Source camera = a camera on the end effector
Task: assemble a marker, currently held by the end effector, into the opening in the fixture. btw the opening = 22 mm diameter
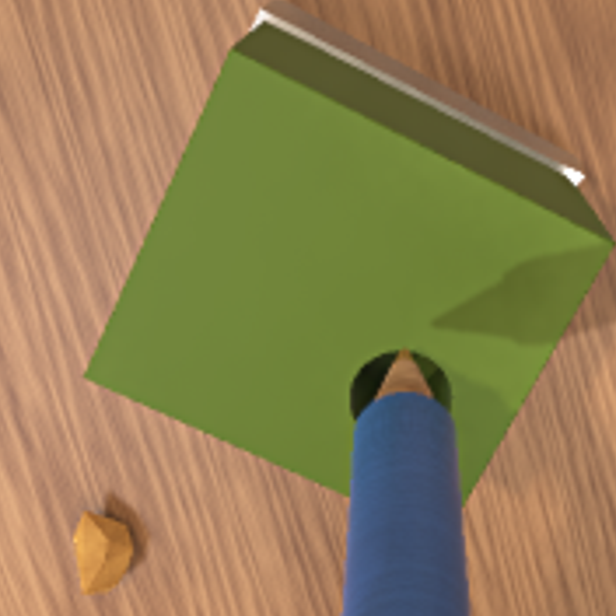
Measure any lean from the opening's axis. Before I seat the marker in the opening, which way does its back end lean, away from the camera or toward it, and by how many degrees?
Away from the camera, by 7 degrees.
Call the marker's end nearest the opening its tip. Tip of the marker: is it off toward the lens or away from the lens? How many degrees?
Toward the lens, 7°
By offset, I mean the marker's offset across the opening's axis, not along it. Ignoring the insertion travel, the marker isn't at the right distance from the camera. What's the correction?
Move it farther from the camera.
